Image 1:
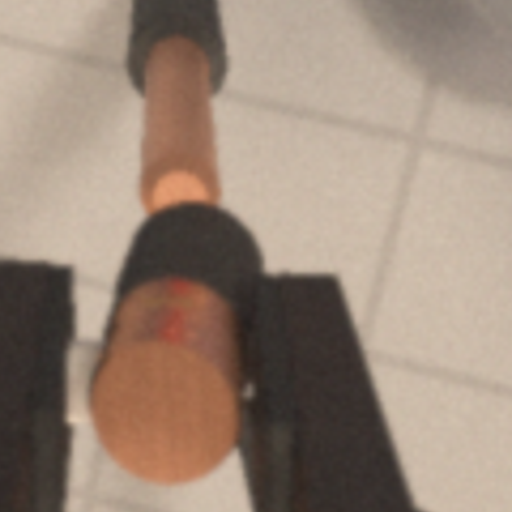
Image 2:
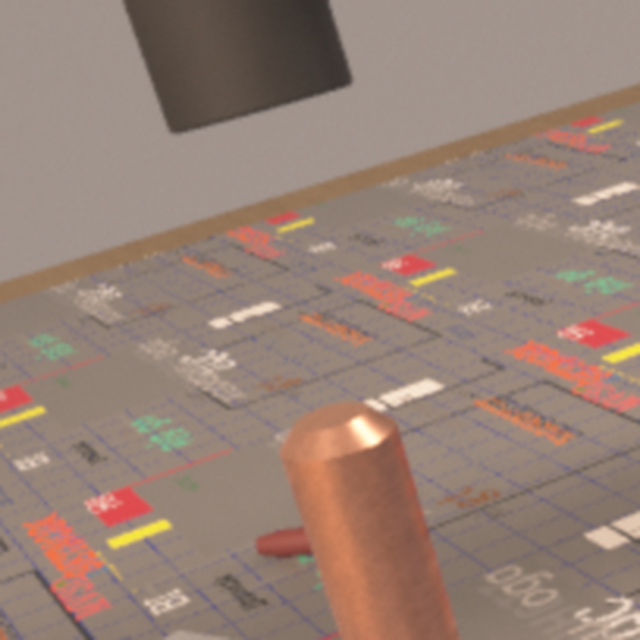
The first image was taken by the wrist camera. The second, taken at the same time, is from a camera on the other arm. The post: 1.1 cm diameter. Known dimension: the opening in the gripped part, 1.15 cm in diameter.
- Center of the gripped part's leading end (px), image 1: (195, 268)
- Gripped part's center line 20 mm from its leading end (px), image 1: (180, 334)
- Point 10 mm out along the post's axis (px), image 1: (180, 226)
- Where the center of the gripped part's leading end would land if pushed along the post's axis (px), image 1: (191, 186)
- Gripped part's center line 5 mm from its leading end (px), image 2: (241, 45)

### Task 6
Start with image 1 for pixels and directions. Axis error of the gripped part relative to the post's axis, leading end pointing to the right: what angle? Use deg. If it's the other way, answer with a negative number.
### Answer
+5.2

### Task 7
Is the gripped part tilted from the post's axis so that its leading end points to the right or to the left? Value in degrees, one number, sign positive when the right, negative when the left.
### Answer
+5.2
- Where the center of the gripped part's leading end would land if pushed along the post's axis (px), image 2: (354, 408)

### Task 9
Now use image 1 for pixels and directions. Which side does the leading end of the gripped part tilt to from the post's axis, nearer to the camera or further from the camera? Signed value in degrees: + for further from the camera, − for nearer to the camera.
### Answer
+4.8

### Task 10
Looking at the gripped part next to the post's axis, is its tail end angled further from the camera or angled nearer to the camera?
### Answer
Nearer
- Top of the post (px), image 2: (331, 416)

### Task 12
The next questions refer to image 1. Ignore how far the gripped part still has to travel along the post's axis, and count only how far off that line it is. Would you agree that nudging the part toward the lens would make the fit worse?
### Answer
Yes

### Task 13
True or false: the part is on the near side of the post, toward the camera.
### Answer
True
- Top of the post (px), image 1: (180, 197)
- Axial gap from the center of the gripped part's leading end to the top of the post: 26 mm

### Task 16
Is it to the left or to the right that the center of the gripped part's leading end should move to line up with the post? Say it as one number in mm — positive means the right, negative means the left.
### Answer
-2

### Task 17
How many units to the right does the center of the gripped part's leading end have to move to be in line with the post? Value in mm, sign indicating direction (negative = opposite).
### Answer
-2
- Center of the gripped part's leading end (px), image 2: (262, 109)

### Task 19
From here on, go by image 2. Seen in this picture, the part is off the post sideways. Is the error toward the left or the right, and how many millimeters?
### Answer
Toward the right, 2 mm

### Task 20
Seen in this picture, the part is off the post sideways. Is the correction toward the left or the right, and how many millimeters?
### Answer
Toward the left, 2 mm
